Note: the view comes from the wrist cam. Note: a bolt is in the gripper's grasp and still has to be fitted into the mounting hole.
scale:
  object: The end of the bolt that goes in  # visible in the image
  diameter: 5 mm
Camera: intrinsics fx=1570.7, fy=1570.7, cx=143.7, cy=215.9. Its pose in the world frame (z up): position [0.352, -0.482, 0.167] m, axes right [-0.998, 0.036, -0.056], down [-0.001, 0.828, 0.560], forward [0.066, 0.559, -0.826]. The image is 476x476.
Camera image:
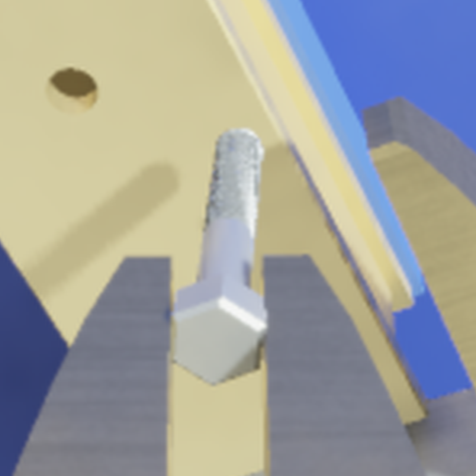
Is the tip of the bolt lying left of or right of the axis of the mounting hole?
right
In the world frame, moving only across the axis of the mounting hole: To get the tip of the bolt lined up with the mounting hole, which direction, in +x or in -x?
+x
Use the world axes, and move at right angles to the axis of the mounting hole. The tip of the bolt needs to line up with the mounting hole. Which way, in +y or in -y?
-y
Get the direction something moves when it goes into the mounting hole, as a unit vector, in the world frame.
[0.00, 0.00, -1.00]
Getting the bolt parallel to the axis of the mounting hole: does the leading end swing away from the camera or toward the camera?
toward
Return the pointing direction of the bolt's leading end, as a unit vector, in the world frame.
[-0.04, 0.09, -0.99]
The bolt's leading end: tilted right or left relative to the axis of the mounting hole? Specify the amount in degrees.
right, 3°
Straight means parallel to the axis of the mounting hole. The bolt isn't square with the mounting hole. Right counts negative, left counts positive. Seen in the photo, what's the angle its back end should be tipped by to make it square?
-3°
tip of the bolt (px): (238, 148)
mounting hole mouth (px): (72, 91)
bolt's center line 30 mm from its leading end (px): (221, 299)
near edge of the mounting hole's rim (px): (73, 68)
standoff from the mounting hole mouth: 8.5 mm
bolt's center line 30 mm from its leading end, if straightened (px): (236, 326)
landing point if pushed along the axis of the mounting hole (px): (239, 107)
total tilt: 6°
